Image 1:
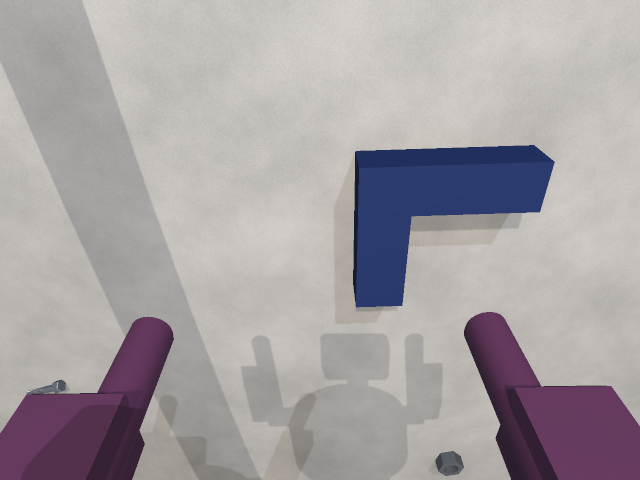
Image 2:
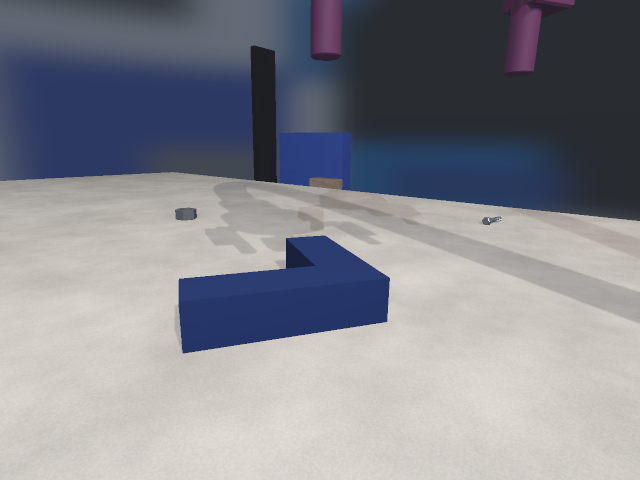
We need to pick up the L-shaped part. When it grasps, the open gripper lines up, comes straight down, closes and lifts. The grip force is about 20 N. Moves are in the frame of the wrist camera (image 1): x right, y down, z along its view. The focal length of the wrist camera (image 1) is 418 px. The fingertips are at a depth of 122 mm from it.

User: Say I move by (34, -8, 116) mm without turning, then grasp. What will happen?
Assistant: It's held firmly, and lifts cleanly.

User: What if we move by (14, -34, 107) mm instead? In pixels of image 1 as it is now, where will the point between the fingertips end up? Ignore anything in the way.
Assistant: (344, 225)

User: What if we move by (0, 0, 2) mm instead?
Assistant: (319, 328)

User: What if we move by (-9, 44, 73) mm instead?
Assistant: (299, 390)

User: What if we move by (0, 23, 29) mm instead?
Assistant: (319, 376)

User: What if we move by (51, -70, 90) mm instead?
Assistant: (420, 154)

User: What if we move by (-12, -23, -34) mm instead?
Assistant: (261, 253)

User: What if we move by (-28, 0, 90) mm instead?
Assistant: (263, 291)

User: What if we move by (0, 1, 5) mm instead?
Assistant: (317, 329)
